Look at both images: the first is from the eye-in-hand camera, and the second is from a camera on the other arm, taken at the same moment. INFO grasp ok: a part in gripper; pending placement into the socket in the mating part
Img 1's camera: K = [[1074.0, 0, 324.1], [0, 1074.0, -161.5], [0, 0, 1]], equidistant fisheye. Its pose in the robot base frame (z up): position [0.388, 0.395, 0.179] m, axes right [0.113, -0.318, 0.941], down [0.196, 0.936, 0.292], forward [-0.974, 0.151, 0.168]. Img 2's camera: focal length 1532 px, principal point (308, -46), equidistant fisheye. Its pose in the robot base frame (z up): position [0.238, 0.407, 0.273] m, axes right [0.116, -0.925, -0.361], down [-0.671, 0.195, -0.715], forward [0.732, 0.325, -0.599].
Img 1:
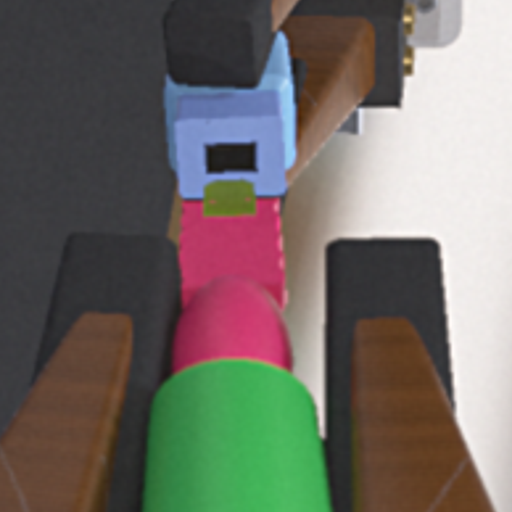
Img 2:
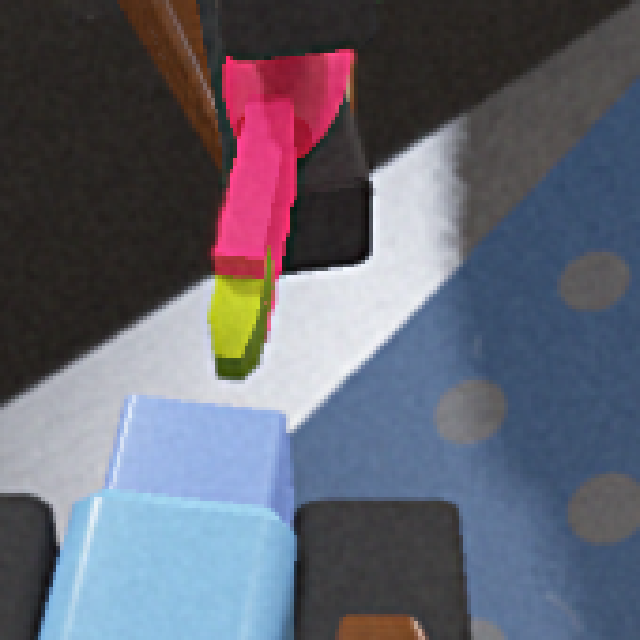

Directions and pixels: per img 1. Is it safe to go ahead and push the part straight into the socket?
Yes. It's lined up and straight, so push it straight in.
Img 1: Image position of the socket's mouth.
(231, 158)
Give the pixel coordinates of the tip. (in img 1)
(230, 186)
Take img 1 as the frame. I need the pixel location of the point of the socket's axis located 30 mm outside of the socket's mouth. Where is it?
(234, 320)
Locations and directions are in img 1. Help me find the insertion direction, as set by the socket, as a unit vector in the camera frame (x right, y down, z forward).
[-0.09, -0.19, 0.98]
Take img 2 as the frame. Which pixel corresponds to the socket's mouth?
(212, 452)
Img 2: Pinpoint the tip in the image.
(228, 369)
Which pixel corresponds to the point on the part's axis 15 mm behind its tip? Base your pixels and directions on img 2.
(262, 194)
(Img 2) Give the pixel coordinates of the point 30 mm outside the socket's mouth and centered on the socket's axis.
(279, 105)
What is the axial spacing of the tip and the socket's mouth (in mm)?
6.4
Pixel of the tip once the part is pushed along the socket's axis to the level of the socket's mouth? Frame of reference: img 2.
(212, 453)
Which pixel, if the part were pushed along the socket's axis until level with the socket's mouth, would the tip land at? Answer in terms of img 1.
(229, 158)
